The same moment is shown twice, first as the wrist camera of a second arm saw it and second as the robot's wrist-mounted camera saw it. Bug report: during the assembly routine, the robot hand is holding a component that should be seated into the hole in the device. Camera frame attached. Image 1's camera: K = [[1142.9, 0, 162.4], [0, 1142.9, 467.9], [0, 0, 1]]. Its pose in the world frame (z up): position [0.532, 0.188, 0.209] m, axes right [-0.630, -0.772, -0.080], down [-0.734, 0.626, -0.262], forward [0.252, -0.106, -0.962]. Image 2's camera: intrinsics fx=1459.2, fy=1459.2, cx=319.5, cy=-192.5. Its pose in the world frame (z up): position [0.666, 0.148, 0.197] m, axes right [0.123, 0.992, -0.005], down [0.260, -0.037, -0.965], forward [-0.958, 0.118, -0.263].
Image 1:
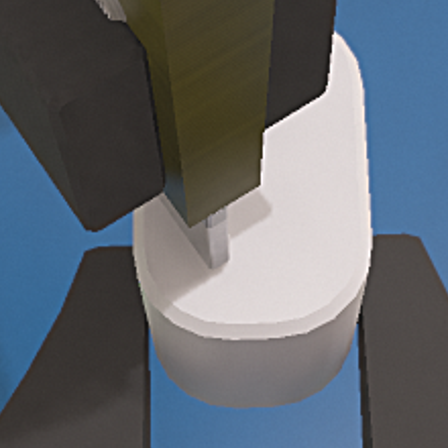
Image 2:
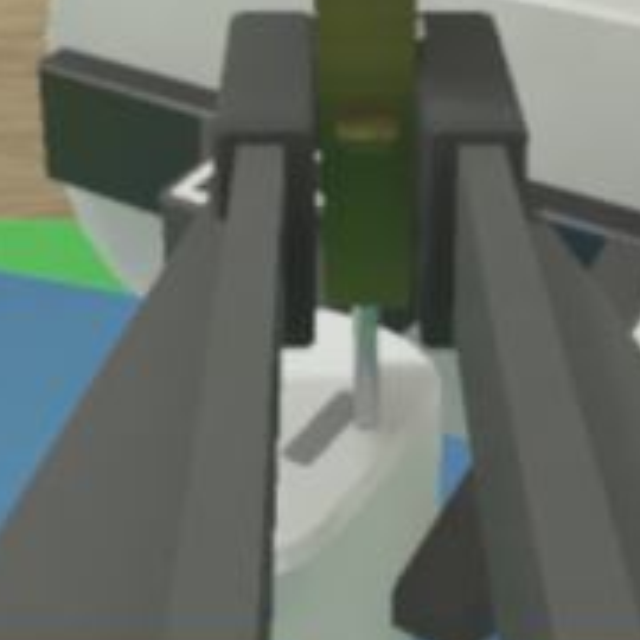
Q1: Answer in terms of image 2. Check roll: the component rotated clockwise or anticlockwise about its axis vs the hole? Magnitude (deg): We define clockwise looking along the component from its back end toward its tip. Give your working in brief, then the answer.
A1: Across its tip, its midline runs from (353, 394) to (376, 394)
Matched to the hole, that would run from (354, 390) to (375, 398)
So it's rolled about 32° anticlockwise
=> anticlockwise, 32°

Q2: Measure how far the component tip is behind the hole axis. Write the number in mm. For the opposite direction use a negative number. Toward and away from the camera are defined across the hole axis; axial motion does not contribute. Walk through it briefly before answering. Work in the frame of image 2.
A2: Image 2: tip at (365, 394), hole at (326, 426)
Image 1: tip at (193, 228), hole at (202, 179)
Let g be the gap along the axis, d the offset away from image 2's camera, and s the offset to the right in image 2
s ≈ 3.0 mm
In image 2 it looks 2.3 mm out along the axis: 0.79 g + 0.61 d - 0.01 s = 2.3
In image 1 it looks -3.8 mm out along the axis: 0.48 g - 0.78 d - 0.4 s = -3.8
Solving: g = 0.3 mm, d = 3.5 mm
=> 3.5

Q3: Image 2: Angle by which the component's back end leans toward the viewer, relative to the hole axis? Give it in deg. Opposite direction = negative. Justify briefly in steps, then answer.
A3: Tip at (365, 394)
30 mm back along its center line: (363, 42)
If it were straight, that would be at (368, 38)
The difference has a component of 4.0 px toward the viewer
At about 5.59 px/mm, that's 4.0 / 5.59 = 0.7 mm
Its back end leans asin(0.7 / 30) = 1° that way, so its tip points away from the viewer
=> 1

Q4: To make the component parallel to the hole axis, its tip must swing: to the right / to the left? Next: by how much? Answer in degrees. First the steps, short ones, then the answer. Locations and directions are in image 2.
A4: Tip at (365, 394)
30 mm back along its center line: (363, 42)
If it were straight, that would be at (368, 38)
The difference has a component of 5.0 px to the left
At about 13.73 px/mm, that's 5.0 / 13.73 = 0.4 mm
Its back end leans asin(0.4 / 30) = 1° that way, so its tip points to the right
=> left, 1°
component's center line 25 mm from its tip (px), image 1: (171, 34)
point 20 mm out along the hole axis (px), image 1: (189, 31)
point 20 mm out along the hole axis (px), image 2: (326, 189)
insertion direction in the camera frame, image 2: [0.00, 0.97, 0.25]
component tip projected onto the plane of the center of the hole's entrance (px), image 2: (365, 396)
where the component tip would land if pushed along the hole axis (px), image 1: (194, 229)
